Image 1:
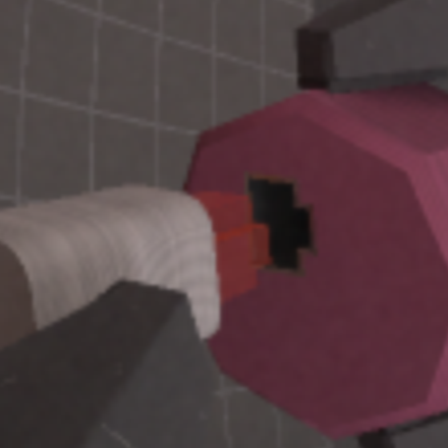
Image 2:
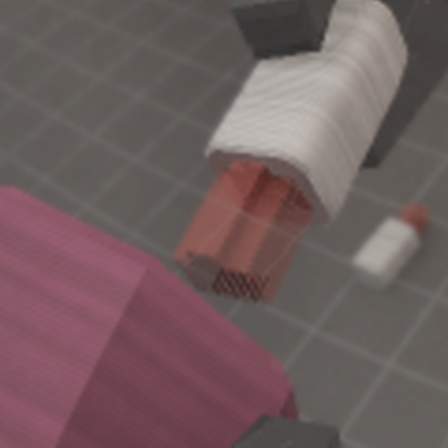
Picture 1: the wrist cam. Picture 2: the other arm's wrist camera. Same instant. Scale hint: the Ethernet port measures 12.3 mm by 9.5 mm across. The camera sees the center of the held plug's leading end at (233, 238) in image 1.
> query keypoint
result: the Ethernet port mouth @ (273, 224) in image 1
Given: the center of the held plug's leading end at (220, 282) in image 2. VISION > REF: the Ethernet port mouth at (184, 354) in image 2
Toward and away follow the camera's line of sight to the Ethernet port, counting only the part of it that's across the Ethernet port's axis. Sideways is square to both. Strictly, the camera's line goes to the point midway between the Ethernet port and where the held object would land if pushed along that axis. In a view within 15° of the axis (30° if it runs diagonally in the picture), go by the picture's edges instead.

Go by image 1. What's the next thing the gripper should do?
It's lined up and straight, so slide it straight in.
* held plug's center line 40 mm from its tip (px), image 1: (25, 307)
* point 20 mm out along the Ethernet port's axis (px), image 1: (192, 252)
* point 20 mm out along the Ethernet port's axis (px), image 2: (250, 222)
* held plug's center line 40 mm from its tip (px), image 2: (339, 58)
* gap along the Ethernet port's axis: 10.5 mm
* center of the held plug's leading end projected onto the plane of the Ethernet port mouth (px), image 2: (185, 354)
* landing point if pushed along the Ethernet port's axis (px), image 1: (273, 223)
